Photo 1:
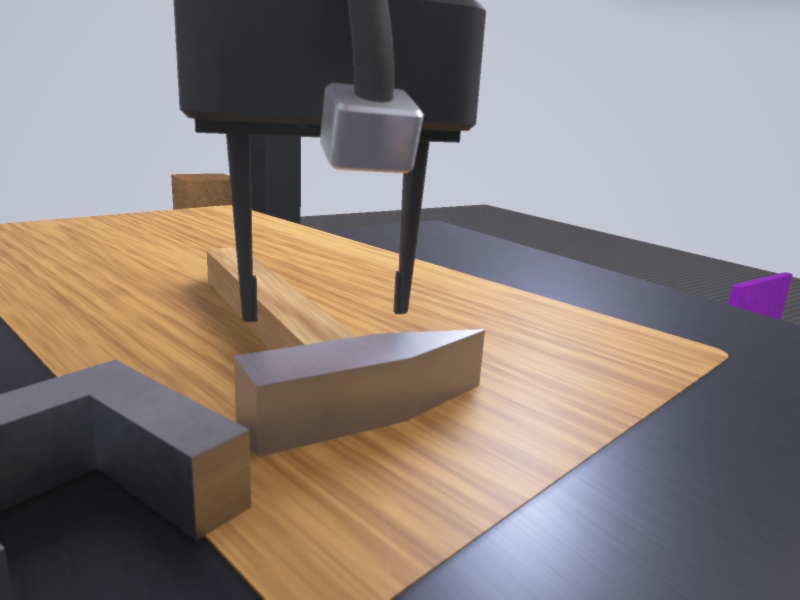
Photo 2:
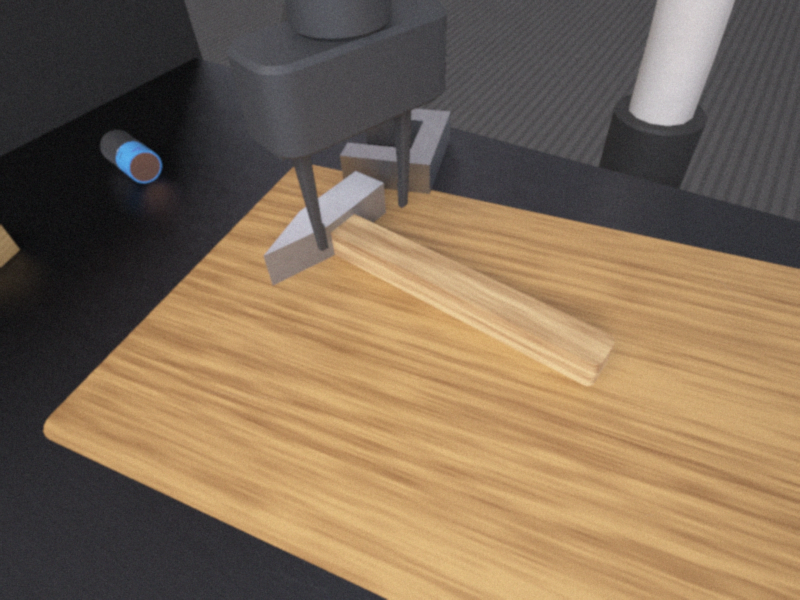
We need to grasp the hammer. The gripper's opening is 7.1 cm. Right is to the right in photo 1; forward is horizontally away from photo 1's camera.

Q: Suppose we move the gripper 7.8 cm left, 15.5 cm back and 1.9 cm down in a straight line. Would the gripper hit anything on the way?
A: Yes.
